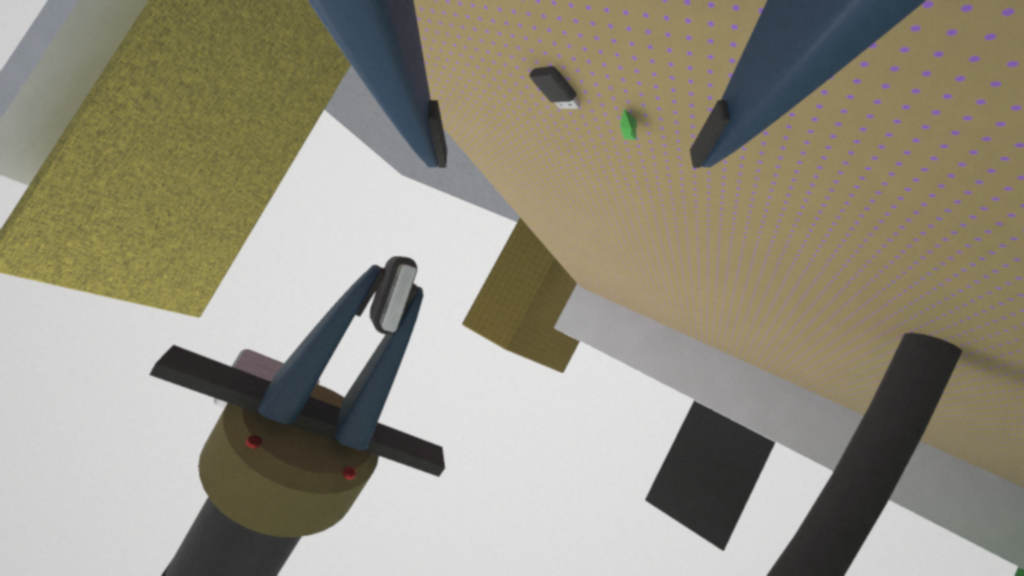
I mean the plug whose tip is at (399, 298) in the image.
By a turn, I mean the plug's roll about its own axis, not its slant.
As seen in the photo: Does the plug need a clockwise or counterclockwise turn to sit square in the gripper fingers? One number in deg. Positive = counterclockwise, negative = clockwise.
-9

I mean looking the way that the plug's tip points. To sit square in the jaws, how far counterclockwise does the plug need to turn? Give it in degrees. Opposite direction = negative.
9

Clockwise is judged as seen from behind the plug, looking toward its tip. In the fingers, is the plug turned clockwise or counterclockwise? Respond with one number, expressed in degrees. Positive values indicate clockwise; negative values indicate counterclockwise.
9
